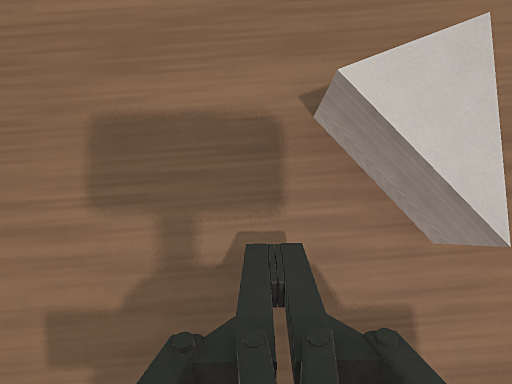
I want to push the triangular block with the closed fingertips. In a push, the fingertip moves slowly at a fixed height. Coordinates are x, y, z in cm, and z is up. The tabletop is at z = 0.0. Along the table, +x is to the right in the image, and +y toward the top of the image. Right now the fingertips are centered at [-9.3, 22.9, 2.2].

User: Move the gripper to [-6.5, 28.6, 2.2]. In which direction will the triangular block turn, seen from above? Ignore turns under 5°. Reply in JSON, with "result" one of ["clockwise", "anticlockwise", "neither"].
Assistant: {"result": "clockwise"}

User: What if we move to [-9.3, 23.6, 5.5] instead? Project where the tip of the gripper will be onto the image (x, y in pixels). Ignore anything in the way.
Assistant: [280, 234]

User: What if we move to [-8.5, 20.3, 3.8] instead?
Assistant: [307, 352]

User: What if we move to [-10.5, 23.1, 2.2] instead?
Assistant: [238, 248]

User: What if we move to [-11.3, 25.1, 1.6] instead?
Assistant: [217, 190]

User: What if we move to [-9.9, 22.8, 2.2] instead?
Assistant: [256, 258]

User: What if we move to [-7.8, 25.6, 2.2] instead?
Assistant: [319, 174]
